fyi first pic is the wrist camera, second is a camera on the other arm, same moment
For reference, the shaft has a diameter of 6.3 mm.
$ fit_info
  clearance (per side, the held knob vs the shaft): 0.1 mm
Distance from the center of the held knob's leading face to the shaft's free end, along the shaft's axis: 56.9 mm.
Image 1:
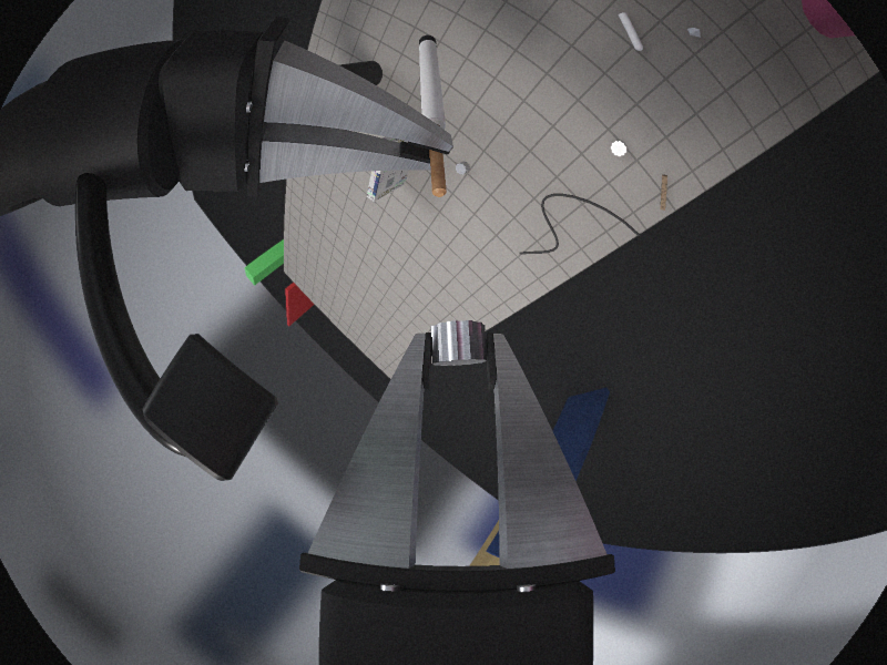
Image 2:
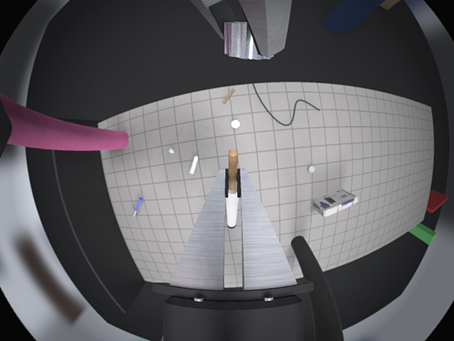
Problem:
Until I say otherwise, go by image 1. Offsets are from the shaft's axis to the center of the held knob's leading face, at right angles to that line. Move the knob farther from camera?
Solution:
No

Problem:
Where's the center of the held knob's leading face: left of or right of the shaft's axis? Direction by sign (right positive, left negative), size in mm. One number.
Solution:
2.9

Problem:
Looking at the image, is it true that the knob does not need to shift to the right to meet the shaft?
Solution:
Yes

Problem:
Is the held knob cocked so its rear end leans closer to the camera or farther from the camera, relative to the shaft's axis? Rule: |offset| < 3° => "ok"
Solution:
ok

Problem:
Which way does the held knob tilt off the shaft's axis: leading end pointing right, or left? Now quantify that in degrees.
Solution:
1° right
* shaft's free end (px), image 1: (439, 194)
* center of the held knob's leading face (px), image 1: (457, 326)
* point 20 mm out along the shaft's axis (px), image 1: (442, 233)
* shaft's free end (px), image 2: (233, 151)
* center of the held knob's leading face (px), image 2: (248, 53)
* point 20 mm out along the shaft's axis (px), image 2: (233, 125)
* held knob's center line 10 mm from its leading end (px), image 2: (250, 32)
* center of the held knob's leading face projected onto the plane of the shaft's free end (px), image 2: (242, 142)
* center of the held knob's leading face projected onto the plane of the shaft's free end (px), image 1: (447, 205)

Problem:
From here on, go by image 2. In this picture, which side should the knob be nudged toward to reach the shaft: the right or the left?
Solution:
It should be nudged toward the left.

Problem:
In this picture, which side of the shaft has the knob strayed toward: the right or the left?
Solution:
It has strayed toward the right.
